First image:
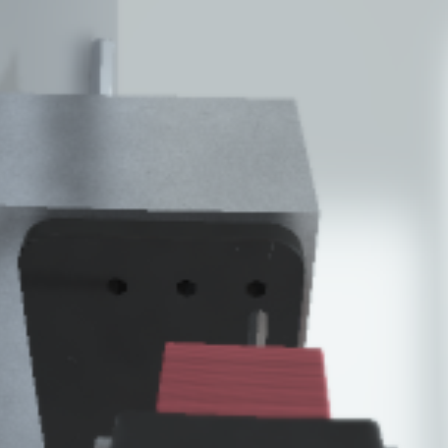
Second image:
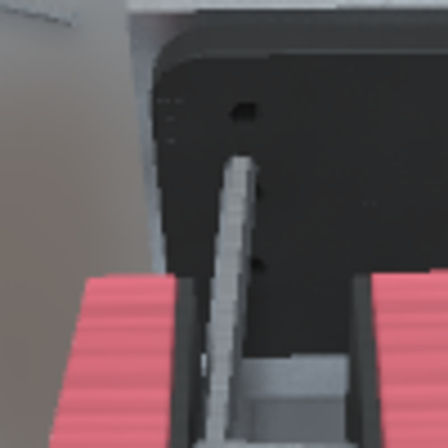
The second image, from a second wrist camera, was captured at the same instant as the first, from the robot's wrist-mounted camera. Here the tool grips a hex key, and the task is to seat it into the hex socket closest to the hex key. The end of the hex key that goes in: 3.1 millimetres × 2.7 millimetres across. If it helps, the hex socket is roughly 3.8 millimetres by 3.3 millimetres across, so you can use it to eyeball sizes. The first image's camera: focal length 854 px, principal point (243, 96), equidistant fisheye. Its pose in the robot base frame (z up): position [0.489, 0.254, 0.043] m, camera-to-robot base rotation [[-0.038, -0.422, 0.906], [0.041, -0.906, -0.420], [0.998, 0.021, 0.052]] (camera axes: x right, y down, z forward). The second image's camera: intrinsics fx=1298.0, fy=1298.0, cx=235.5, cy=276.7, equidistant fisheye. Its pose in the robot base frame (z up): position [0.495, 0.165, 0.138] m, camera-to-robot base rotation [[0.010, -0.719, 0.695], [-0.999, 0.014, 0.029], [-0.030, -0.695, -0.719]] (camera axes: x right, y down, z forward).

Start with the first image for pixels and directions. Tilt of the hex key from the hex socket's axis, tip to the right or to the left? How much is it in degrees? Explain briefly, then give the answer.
Tip at (258, 316)
10 mm back along its center line: (255, 356)
If it were straight, that would be at (262, 359)
The difference has a component of 6.3 px to the left
At about 6.82 px/mm, that's 6.3 / 6.82 = 0.9 mm
Its back end leans asin(0.9 / 10) = 5° that way, so its tip points to the right
Answer: Right, 5°

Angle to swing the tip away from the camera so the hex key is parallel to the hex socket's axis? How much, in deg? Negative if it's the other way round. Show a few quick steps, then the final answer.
If it were straight, the hex key would be seen about 40° from end-on
It's seen about 36° from end-on
Its back end leans 40 - 36 = 4° nearer to the camera, so its tip points further from the camera
Answer: -4

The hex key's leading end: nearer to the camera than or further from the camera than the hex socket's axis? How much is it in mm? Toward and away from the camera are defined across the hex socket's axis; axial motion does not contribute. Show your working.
The first image: tip at (258, 316), hex socket at (255, 289)
The second image: tip at (241, 163), hex socket at (246, 114)
Let g be the gap along the axis, d the offset away from the first image's camera, and s the offset to the right in the first image
s ≈ 0.0 mm
In the first image it looks 4.4 mm out along the axis: 0.62 g + 0.79 d = 4.4
In the second image it looks -0.5 mm across the axis (right is positive): 0.99 d - 0.14 s = -0.5
Solving: g = 7.7 mm, d = -0.5 mm
Answer: Nearer, 0.5 mm

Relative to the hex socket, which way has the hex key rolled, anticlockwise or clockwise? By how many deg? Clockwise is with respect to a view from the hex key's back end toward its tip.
Hard to tell from this view: somewhere between 4° clockwise and 32° anticlockwise. I'd look again from closer, or from another side.
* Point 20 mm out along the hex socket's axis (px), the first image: (262, 372)
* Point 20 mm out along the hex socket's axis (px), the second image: (246, 250)
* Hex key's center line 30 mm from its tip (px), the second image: (217, 420)
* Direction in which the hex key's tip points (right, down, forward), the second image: [0.07, -0.78, 0.62]
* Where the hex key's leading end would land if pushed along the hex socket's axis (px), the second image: (241, 115)
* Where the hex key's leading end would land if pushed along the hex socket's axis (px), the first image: (256, 286)
